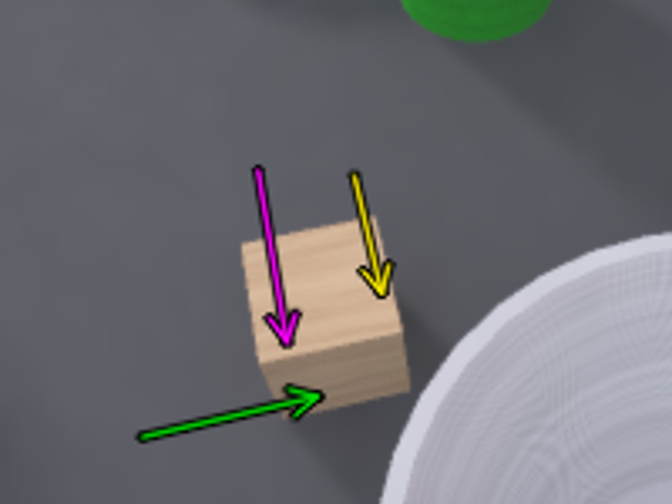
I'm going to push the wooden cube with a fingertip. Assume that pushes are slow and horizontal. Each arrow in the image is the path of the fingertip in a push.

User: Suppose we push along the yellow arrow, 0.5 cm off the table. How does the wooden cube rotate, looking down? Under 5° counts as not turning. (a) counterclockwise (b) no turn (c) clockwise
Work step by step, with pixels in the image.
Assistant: The push goes from (354, 175) to (381, 293).
In the image, it goes mostly down.
The center of mass is at (328, 319). Projected to the push's height, it's at (334, 339).
The push's line passes right of the center of mass.
Pushing down, right of the center of mass, turns it clockwise.
Answer: c
